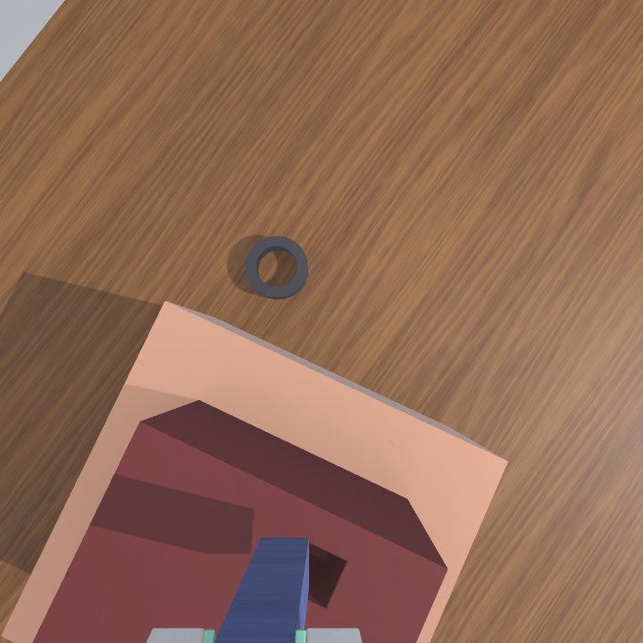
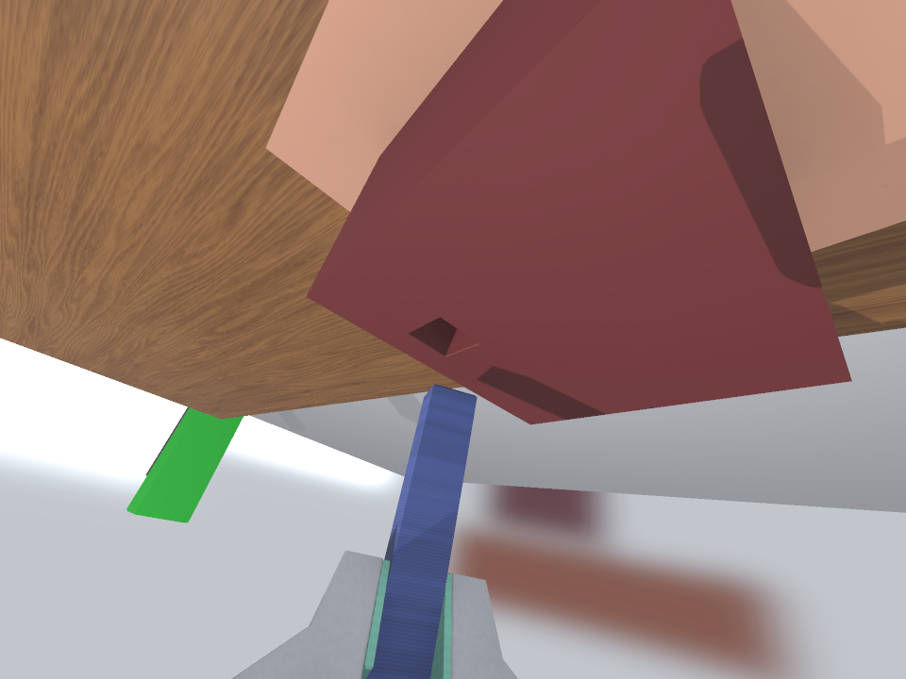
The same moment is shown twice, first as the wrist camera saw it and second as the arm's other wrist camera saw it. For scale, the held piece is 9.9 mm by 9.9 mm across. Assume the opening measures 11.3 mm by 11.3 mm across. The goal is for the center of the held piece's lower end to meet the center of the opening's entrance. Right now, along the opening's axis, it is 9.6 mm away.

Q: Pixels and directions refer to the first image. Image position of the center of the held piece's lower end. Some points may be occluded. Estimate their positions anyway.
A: (284,561)
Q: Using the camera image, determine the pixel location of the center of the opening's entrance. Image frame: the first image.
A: (313,573)
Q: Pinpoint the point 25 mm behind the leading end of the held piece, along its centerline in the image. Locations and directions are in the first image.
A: (269,623)
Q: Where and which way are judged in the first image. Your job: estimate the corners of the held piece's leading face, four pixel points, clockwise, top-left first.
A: (263,538), (306,539), (306,585), (262,584)
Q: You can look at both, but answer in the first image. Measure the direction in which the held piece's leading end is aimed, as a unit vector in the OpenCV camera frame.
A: [0.02, 0.12, 0.99]
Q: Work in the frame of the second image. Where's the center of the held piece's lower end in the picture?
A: (449,395)
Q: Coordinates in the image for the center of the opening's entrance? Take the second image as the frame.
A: (442,339)
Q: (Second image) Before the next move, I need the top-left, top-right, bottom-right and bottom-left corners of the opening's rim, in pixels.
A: (408,334), (440,318), (478,344), (445,356)
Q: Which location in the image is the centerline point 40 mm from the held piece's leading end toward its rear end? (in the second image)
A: (405,611)
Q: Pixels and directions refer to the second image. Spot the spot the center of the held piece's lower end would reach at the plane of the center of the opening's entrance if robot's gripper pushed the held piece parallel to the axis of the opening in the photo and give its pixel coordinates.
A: (457,358)
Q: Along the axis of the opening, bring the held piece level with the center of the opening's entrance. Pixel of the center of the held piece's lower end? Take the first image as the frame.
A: (288,543)
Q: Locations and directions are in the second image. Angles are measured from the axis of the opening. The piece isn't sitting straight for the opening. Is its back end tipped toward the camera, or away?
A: Away
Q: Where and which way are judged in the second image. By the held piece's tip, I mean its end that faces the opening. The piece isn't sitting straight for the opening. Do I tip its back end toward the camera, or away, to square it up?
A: Toward
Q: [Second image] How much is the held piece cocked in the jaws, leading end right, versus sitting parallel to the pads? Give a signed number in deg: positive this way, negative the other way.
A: -1
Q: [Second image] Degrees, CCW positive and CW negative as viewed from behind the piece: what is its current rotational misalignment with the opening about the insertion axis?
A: 25°
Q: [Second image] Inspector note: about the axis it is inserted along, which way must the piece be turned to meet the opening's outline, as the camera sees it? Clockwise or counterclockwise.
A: clockwise
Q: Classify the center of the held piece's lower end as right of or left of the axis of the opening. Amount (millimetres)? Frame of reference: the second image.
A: Right, 4.3 mm
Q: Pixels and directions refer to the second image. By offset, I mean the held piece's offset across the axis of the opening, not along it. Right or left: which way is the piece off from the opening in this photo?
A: It's off to the right.
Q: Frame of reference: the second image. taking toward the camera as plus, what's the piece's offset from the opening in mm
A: -7.6 mm
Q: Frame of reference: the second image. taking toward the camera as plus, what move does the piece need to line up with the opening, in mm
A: +7.6 mm
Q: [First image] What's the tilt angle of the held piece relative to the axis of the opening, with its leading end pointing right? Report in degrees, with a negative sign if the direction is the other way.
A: 1
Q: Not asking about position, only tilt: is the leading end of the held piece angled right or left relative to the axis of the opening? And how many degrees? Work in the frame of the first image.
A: Right, 1°
